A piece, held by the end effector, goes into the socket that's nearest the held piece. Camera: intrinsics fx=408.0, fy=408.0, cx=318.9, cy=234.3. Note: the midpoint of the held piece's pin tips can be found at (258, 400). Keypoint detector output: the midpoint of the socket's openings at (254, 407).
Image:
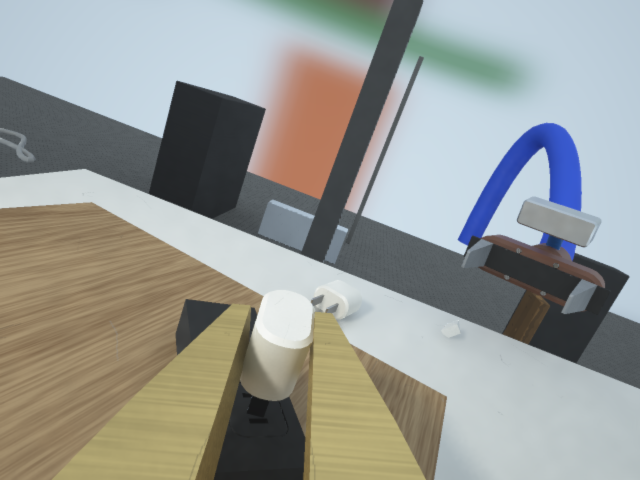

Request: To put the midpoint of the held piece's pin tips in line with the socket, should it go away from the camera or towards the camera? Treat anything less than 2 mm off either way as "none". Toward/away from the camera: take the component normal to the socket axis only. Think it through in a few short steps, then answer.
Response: Tip at (258, 400), socket at (254, 407)
Gap along the axis ≈ 2.8 mm
Pushed straight in, it lands at (255, 406)
Its miss has a component of 1.4 px away from the camera
Scale that way ≈ 1.86 px/mm
Offset = 1.4 / 1.86 = 0.8 mm
Answer: none
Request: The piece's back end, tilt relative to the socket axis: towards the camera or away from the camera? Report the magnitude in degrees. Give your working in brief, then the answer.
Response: Tip at (258, 400)
30 mm back along its center line: (279, 340)
If it were straight, that would be at (283, 333)
The difference has a component of 7.3 px towards the camera
At about 1.5 px/mm, that's 7.3 / 1.5 = 4.9 mm
Its back end leans asin(4.9 / 30) = 9° that way, so its tip points away from the camera
Answer: towards, 9°
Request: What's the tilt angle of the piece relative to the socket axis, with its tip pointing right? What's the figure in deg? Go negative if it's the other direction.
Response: 1
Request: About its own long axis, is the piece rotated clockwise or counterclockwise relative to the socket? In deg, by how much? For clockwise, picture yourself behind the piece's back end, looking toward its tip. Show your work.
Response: Across its tip, its midline runs from (250, 398) to (266, 402)
Matched to the socket, that would run from (250, 401) to (266, 400)
So it's rolled about 21° clockwise
Answer: clockwise, 21°
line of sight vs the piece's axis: 42°
